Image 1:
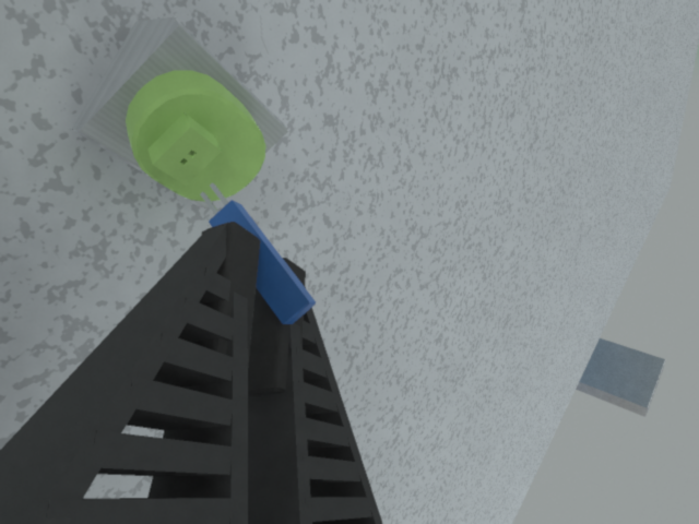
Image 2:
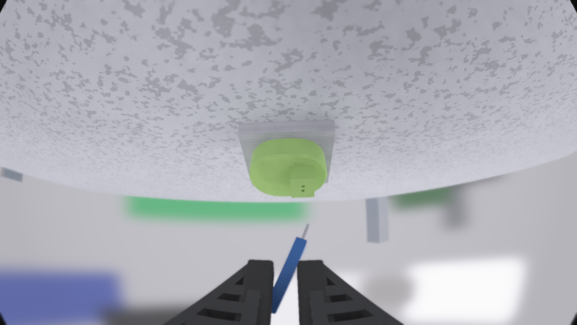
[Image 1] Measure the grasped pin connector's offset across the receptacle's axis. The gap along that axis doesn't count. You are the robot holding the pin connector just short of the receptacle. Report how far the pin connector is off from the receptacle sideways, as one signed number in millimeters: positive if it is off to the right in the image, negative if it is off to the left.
+1.1 mm
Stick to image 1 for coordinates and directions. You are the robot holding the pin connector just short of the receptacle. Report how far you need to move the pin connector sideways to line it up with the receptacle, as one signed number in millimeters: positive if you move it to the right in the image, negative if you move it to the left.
-1.1 mm
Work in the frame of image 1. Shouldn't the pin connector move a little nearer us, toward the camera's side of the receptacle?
No
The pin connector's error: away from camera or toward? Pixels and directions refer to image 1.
Toward the camera.
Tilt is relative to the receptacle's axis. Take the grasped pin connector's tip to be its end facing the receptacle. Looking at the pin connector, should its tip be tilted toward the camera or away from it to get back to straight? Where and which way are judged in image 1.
away
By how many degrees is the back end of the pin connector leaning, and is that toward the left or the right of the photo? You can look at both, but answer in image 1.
12°, toward the right.
